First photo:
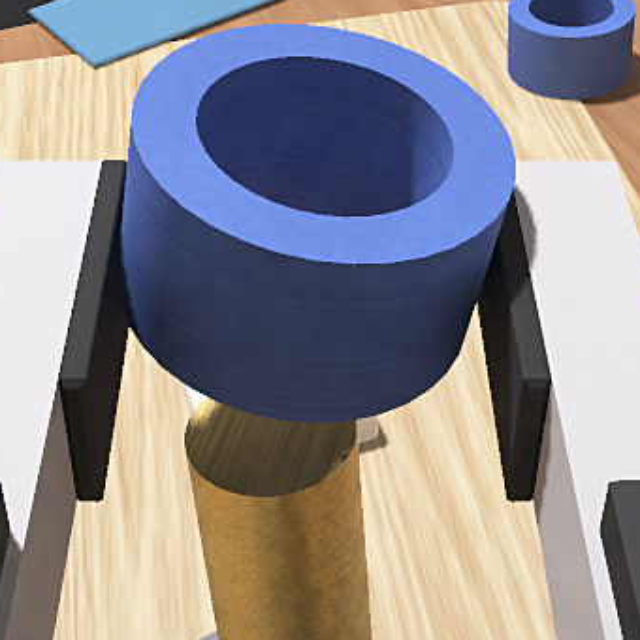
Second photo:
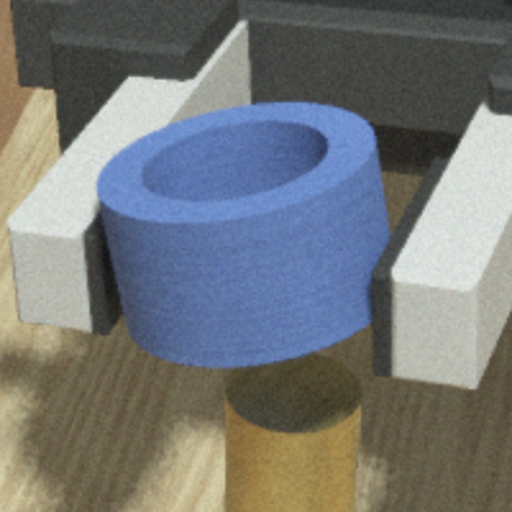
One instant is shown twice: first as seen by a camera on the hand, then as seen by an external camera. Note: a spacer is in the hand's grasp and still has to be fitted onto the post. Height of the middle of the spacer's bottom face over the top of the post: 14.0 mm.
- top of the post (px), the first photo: (270, 431)
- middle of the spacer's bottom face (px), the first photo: (294, 288)
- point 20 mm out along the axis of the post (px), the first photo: (249, 256)
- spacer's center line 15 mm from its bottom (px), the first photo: (321, 153)
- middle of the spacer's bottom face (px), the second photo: (261, 300)
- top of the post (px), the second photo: (293, 391)
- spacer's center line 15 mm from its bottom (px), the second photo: (238, 178)
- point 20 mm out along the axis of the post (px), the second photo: (298, 247)
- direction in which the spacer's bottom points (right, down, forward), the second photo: [0.19, 0.87, 0.45]
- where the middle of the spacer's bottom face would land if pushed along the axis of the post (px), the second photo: (259, 399)
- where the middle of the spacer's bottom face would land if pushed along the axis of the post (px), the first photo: (306, 406)

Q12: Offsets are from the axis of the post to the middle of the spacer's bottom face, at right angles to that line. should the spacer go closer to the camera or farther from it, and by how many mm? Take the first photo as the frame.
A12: closer to the camera, 2.6 mm

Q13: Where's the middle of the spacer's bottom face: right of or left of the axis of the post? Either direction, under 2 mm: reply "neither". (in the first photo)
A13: right

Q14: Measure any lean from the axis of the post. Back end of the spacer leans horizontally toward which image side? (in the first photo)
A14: Right

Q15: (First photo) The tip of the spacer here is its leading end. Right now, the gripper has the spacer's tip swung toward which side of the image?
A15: Left

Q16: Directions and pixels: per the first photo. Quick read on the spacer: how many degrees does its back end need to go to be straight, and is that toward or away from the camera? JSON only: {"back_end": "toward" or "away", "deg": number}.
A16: {"back_end": "away", "deg": 6}
